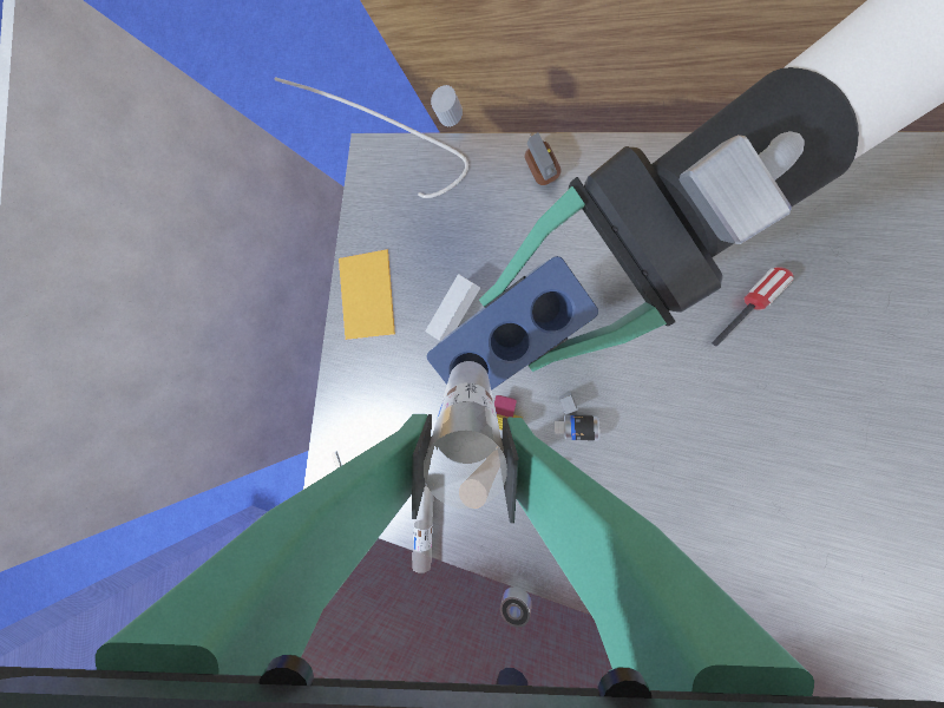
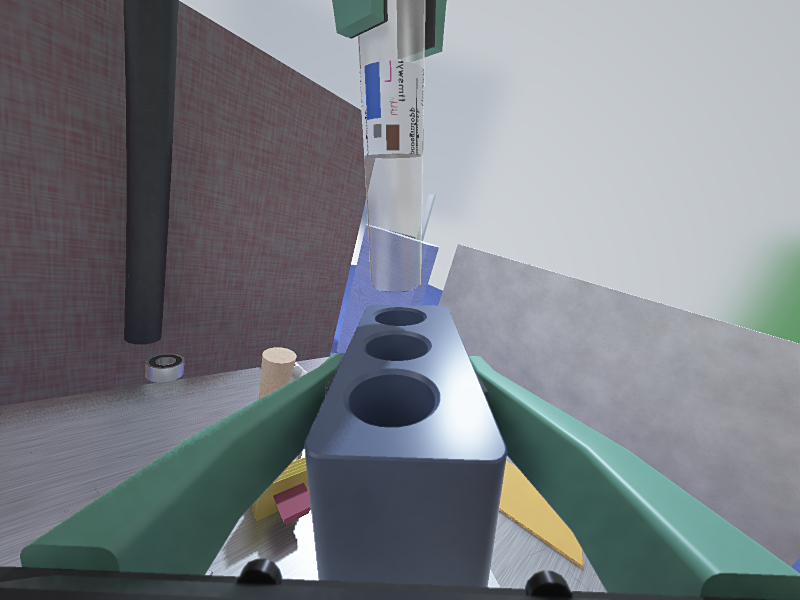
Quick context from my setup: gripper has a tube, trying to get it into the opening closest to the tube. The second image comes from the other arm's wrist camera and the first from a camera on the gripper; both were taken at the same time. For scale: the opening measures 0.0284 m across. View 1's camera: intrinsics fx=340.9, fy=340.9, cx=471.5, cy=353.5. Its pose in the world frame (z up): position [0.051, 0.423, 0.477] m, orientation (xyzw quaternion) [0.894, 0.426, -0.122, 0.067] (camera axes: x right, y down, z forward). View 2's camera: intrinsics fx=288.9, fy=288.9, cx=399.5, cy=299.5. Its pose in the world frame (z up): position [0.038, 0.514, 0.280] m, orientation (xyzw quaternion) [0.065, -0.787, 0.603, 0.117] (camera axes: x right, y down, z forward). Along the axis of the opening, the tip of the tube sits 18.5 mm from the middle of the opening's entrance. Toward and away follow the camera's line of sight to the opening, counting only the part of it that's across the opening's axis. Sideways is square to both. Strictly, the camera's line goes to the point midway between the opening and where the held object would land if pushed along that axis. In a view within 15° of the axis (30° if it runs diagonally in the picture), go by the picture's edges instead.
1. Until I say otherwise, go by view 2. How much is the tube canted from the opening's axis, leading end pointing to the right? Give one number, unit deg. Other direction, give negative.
+1
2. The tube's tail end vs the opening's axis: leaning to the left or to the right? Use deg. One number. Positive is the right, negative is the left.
-1
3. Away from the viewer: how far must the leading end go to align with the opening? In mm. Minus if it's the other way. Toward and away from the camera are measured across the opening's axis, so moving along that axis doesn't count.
0
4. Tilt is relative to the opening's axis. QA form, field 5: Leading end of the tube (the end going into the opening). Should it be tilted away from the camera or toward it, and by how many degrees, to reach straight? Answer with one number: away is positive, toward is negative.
-6°
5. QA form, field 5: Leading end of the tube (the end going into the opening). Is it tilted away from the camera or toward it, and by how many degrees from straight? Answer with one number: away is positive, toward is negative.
6°
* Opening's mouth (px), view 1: (469, 371)
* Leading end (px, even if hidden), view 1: (469, 380)
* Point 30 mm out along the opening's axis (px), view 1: (465, 382)
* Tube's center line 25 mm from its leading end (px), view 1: (468, 389)
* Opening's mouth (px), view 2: (399, 315)
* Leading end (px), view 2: (395, 284)
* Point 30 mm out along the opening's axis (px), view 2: (399, 263)
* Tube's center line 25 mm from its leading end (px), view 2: (395, 239)
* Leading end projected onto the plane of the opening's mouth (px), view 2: (395, 315)
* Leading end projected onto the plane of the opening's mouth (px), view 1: (471, 373)
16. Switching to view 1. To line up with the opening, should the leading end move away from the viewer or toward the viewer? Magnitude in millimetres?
Toward, 1 mm
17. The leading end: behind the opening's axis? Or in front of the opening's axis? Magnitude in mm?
Behind, 1 mm
